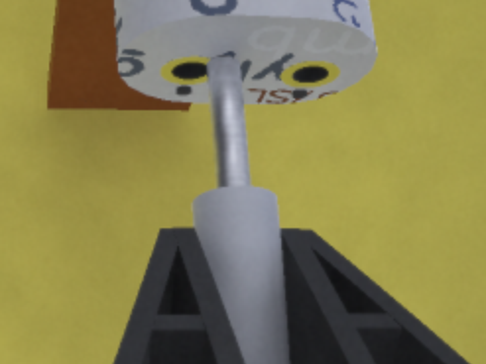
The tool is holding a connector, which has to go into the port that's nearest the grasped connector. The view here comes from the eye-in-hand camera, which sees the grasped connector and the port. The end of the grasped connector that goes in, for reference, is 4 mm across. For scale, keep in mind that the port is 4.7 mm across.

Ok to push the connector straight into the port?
Not yet. Swing the connector's tail end 2° away from the camera, pivoting on its tip. Shift the connector 3.9 mm left and 2.3 mm away from the camera. Then push it straight in.
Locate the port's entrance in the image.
(190, 70)
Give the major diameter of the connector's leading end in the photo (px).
23 px
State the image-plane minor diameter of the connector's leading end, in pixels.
12 px
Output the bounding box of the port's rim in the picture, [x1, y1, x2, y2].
[171, 61, 209, 79]
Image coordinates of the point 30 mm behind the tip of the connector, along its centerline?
(241, 306)
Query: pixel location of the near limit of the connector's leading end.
(222, 54)
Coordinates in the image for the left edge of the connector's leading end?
(210, 61)
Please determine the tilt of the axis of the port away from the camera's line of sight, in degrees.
63°
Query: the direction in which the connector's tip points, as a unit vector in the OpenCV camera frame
[0.01, -0.95, 0.31]
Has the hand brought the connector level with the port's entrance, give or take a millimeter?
Yes
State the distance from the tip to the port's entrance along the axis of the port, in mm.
0.2 mm
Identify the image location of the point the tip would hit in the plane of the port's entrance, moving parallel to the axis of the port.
(222, 59)
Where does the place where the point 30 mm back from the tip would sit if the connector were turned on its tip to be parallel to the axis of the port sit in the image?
(242, 309)
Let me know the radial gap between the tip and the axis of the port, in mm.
4.5 mm
